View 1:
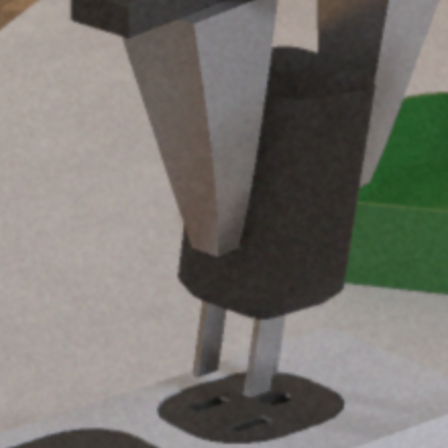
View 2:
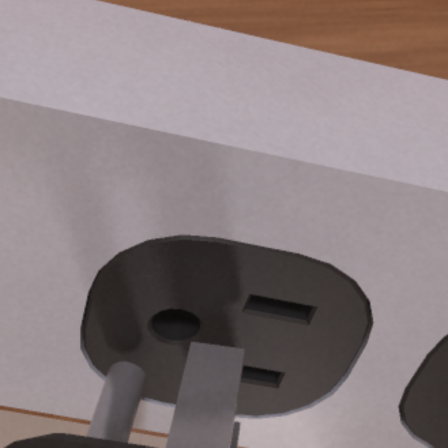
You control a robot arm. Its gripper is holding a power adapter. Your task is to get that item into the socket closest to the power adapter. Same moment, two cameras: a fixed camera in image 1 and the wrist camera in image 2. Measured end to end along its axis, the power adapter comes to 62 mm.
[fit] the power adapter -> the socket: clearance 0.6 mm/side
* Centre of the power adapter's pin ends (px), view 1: (246, 378)
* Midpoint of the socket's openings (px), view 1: (250, 406)
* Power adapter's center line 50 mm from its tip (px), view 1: (282, 126)
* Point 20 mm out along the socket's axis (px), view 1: (247, 308)
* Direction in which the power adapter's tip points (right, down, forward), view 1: [-0.09, 0.90, 0.43]
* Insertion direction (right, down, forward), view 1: [0.07, 0.89, 0.45]
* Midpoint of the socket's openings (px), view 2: (223, 336)
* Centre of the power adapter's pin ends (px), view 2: (175, 379)
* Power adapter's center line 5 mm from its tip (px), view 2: (167, 412)
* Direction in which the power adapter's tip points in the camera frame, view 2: [0.17, -0.49, 0.85]
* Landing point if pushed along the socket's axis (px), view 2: (176, 362)
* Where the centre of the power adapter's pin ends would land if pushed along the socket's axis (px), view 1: (247, 390)
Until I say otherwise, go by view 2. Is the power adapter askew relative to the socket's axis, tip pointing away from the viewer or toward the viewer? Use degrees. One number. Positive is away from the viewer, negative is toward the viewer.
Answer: +5
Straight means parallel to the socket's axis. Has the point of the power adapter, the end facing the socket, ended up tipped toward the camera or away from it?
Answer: Away from it
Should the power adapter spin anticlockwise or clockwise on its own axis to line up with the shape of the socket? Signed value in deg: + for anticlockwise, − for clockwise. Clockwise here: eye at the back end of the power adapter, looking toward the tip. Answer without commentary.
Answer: -13
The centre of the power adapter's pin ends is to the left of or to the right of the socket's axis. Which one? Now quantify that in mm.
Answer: Left, 6 mm
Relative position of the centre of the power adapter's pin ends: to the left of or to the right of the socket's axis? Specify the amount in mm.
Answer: Left, 6 mm
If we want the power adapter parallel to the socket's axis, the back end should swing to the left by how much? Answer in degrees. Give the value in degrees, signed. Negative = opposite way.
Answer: -8
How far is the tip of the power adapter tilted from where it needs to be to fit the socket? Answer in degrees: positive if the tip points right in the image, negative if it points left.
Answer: +8°
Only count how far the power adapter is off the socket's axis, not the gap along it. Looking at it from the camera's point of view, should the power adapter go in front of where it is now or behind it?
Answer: front
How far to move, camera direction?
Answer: 5 mm toward the camera.
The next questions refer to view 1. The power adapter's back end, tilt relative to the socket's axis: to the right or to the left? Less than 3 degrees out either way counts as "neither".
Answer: Right
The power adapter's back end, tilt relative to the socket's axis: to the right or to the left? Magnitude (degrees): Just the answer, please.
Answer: Right, 9 degrees
